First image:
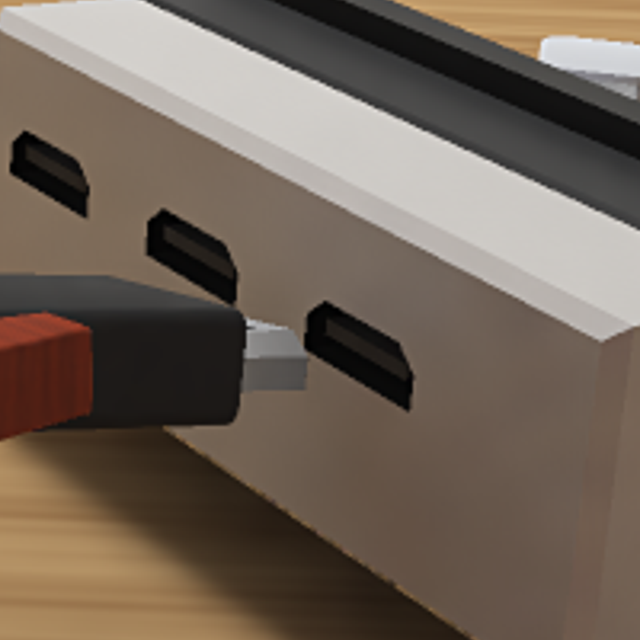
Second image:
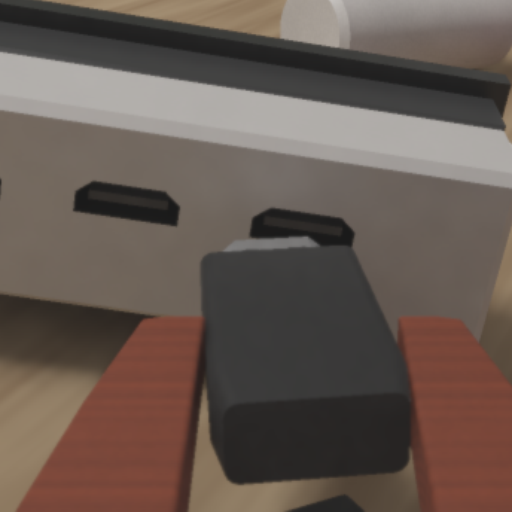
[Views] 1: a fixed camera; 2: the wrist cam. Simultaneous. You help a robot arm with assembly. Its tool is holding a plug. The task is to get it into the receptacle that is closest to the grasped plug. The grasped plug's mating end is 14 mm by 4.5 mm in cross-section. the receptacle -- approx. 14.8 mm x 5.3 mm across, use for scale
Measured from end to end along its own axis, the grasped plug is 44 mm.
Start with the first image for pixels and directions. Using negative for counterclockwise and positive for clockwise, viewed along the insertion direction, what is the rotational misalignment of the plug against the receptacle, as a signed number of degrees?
-10°
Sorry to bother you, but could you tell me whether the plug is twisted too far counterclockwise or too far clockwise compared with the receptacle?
Counterclockwise
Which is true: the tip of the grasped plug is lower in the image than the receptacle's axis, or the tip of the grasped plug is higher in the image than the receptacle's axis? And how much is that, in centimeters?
Higher, 0.2 cm
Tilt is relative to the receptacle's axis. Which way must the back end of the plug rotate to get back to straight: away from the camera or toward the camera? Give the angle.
Away from the camera, 9°
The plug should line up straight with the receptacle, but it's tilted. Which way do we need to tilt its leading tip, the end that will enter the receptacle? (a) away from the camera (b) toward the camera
b
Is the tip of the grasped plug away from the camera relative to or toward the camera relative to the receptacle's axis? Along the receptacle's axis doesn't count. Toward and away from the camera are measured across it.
Away
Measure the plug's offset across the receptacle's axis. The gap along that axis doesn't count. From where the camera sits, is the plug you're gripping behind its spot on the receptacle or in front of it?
Behind
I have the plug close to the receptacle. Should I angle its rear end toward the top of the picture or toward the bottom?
Bottom
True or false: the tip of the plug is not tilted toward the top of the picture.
True
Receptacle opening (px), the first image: (358, 350)
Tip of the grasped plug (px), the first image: (252, 346)
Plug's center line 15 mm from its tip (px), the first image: (110, 348)
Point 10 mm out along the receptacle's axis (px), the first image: (258, 366)
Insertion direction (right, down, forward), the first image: [0.88, -0.09, 0.46]
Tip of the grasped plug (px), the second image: (271, 253)
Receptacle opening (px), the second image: (303, 228)
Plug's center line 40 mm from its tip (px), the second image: (312, 417)
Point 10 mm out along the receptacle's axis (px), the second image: (304, 266)
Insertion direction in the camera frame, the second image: [0.00, -0.35, 0.94]
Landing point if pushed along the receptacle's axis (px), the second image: (272, 225)
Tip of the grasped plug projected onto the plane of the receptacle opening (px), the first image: (326, 335)
